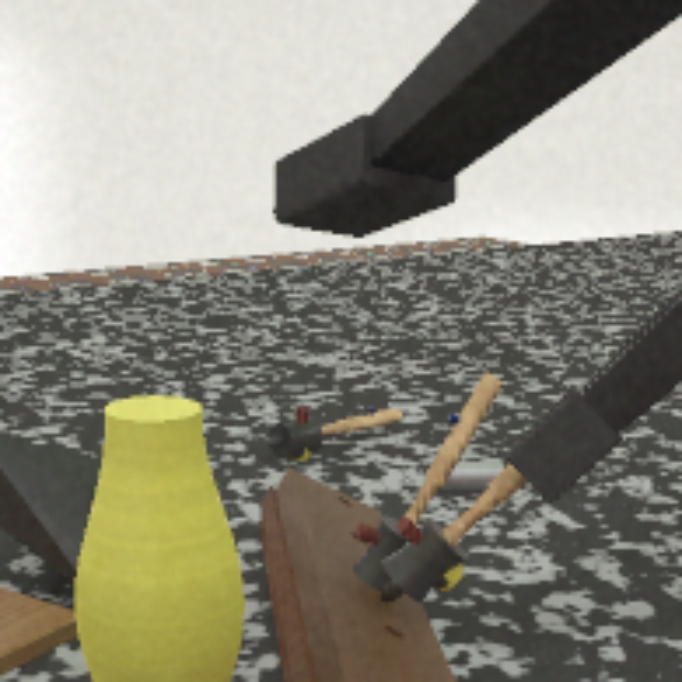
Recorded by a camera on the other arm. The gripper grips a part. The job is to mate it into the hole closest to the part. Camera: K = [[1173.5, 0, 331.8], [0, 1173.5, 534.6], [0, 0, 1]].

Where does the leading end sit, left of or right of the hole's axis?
Left
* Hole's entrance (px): (394, 631)
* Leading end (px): (382, 599)
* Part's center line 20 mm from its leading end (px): (444, 542)
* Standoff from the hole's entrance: 2.8 mm
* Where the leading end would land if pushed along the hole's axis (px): (376, 609)
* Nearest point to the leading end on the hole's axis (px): (400, 621)
